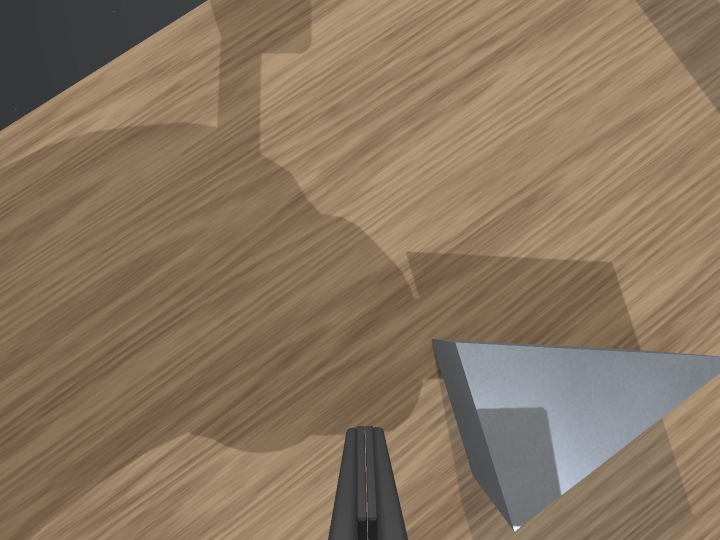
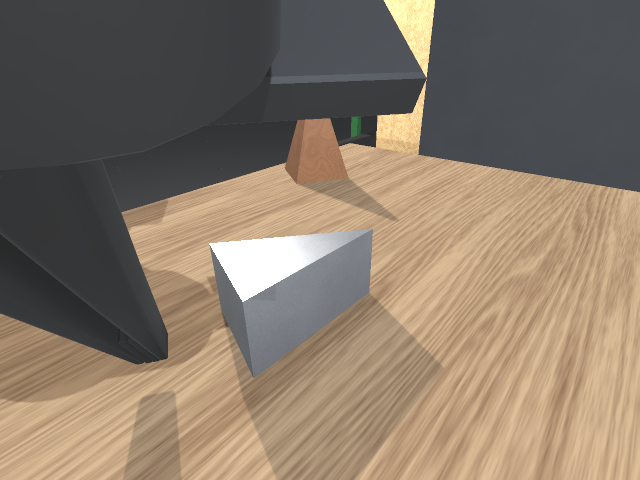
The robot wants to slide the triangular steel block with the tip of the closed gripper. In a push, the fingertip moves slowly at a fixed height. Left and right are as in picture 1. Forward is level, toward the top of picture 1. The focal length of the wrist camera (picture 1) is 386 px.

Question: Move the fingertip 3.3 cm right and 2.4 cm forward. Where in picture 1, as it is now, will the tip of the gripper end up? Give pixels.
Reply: (468, 357)

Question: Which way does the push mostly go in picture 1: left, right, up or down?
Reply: right

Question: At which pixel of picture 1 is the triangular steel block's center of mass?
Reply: (538, 395)

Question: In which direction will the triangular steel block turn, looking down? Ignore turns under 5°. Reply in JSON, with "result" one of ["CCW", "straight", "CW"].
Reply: {"result": "CW"}

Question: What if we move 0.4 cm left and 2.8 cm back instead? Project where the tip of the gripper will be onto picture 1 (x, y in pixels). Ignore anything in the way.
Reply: (351, 535)
